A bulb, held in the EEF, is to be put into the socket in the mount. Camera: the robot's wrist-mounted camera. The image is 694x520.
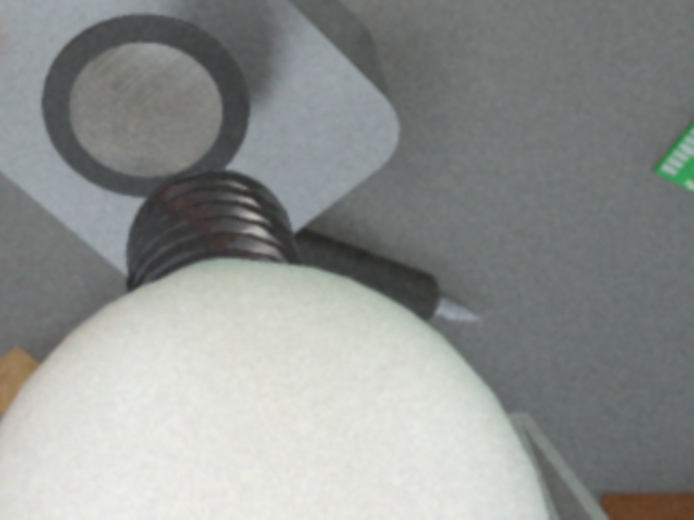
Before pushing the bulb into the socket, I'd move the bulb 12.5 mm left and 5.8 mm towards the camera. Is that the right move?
Not yet. Tilt the bulb's tail end 5.1 degrees left and 5.9 degrees away from the camera, pivoting on its leading end. Then make that move, and guide it straight in.

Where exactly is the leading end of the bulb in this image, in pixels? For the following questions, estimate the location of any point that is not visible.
(209, 239)

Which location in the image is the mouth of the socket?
(145, 111)

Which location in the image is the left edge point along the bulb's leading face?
(133, 235)

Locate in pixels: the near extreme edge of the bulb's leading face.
(216, 170)

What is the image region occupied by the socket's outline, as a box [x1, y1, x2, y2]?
[69, 43, 221, 176]

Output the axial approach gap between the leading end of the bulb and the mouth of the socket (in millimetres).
26.7

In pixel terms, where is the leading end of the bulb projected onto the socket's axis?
(130, 199)

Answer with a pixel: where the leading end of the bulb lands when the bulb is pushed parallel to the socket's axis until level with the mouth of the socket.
(213, 147)

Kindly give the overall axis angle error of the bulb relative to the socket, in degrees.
7.8
